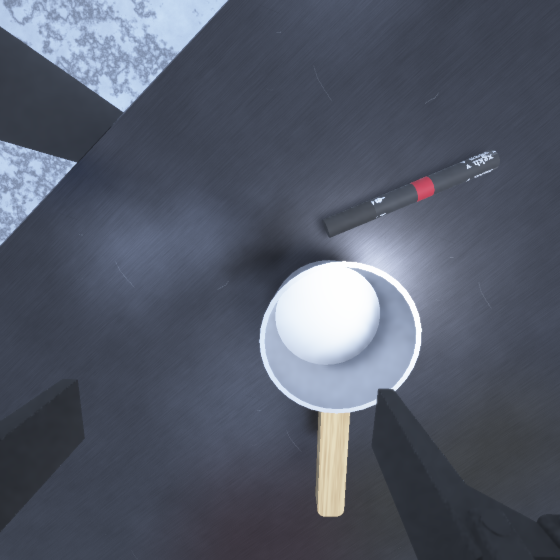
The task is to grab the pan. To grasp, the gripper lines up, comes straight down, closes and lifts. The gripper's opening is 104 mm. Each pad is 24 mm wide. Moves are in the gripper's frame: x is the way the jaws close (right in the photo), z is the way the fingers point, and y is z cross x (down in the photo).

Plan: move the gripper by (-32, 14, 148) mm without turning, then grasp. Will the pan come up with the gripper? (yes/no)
yes

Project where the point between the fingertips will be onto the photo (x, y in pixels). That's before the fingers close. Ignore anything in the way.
(221, 314)

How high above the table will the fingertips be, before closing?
11 mm
